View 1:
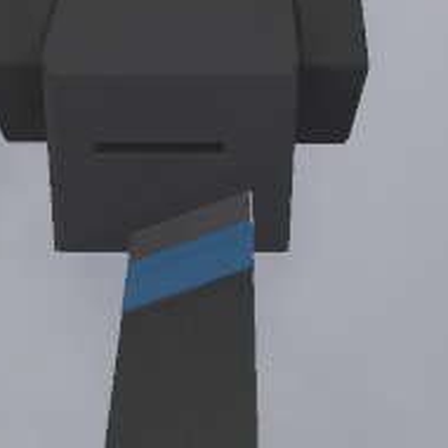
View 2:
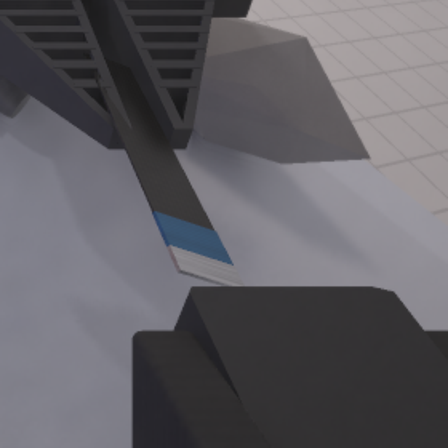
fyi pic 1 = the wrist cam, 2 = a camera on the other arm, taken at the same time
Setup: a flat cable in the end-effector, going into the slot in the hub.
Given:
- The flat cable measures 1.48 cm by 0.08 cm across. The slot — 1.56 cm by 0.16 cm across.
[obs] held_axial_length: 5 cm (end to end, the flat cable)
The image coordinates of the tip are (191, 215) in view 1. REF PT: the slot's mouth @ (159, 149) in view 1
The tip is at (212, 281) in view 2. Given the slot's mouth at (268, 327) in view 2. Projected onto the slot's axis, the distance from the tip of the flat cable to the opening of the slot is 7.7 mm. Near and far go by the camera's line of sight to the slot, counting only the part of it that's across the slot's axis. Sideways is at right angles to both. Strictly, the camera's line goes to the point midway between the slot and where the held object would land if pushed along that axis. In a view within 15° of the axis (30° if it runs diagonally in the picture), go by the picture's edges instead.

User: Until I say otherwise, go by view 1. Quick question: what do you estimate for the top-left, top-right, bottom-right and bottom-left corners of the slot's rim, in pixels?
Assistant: (94, 144), (224, 144), (223, 155), (95, 154)
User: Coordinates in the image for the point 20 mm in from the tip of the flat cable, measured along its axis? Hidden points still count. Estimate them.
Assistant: (181, 389)
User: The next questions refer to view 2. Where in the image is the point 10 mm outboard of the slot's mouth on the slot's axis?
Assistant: (231, 261)
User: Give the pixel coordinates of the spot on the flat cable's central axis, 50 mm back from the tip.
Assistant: (107, 60)
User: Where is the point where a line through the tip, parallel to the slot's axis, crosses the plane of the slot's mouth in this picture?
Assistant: (239, 333)
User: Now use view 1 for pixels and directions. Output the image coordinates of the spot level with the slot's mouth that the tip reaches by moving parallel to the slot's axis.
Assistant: (193, 161)
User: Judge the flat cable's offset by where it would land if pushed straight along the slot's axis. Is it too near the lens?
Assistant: No
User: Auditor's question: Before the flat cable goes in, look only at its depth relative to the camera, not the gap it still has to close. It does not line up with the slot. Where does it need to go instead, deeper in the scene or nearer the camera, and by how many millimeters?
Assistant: Nearer the camera, 2 mm
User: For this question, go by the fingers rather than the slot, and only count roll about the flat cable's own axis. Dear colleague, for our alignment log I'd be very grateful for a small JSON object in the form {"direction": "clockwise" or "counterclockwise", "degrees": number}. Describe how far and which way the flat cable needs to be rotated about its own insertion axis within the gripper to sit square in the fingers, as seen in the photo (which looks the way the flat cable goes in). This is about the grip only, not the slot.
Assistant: {"direction": "clockwise", "degrees": 26}
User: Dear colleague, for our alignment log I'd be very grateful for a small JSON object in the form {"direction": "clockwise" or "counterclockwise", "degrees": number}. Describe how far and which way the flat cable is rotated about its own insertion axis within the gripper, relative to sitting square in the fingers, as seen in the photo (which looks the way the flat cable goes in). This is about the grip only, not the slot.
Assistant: {"direction": "counterclockwise", "degrees": 26}
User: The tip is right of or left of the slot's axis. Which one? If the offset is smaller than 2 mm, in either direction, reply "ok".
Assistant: right
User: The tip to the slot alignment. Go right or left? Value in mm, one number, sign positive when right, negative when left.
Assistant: -4
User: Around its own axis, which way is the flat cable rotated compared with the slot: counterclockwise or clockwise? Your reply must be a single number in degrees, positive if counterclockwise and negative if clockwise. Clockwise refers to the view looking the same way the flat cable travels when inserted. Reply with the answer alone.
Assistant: 26
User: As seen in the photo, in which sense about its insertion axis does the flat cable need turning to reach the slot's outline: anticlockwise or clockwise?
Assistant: clockwise
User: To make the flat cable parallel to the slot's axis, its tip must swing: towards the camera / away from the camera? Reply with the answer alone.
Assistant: towards
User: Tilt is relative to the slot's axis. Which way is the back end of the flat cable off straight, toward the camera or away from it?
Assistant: Toward the camera, by 3°.
